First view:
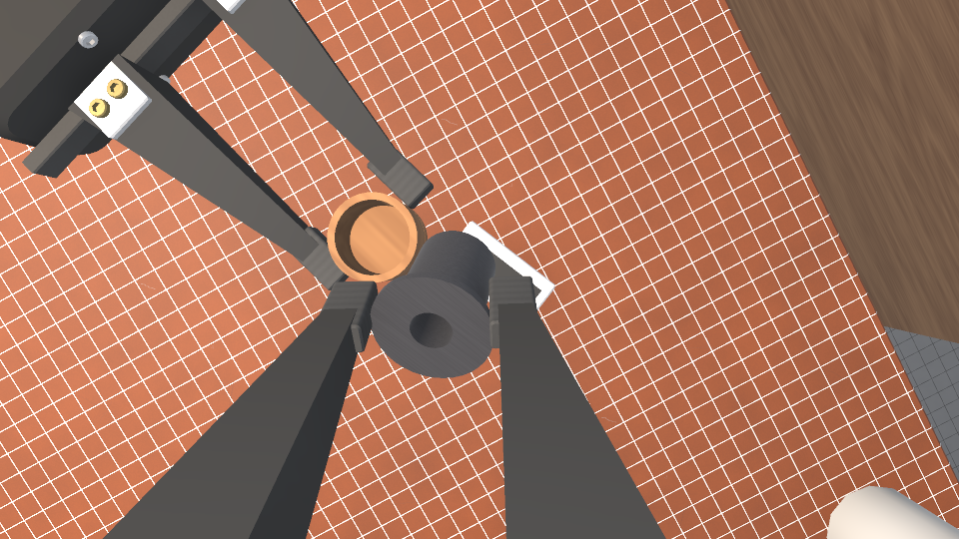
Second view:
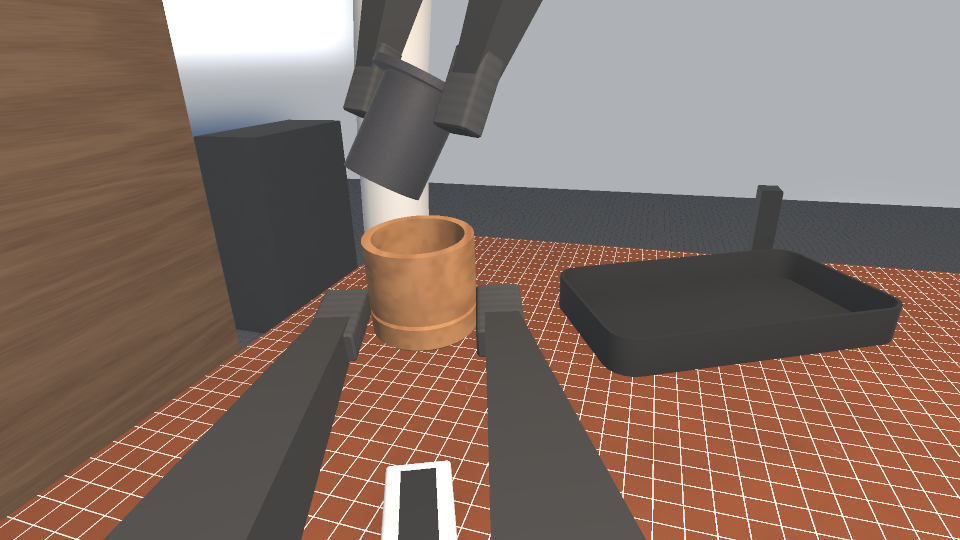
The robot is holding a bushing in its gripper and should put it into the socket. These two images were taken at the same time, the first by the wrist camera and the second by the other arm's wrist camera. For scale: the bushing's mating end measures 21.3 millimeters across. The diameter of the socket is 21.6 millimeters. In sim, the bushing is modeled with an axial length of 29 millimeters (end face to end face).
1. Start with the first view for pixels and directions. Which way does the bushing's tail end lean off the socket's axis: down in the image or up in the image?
Down
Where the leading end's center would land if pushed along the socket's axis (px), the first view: (458, 265)
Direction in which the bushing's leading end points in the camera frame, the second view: [-0.44, 0.89, 0.15]
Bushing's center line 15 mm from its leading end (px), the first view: (444, 296)
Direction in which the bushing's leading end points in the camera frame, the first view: [0.17, -0.53, 0.83]
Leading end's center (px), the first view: (456, 265)
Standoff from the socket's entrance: 6 mm
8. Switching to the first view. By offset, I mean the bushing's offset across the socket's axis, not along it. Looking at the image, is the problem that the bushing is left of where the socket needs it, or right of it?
It's right of it.
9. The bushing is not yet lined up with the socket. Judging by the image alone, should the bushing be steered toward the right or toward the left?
Toward the left
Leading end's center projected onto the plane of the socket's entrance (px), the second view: (384, 203)
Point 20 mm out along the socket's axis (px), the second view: (409, 147)
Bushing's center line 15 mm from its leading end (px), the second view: (405, 130)
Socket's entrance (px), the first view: (372, 237)
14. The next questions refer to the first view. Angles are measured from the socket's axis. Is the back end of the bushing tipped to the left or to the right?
left
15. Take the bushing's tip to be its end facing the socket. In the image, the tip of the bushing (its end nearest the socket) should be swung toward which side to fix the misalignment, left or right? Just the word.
left
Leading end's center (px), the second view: (382, 182)
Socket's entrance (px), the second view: (417, 234)
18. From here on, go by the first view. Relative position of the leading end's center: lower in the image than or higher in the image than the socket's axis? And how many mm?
8 mm lower
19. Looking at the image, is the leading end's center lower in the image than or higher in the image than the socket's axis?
Lower
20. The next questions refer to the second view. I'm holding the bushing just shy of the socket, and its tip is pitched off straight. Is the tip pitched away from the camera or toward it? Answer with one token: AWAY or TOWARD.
TOWARD
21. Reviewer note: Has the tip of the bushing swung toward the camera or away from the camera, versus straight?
The tip has swung 12° toward the camera.
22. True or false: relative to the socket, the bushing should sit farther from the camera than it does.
False
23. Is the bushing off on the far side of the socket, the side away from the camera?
Yes
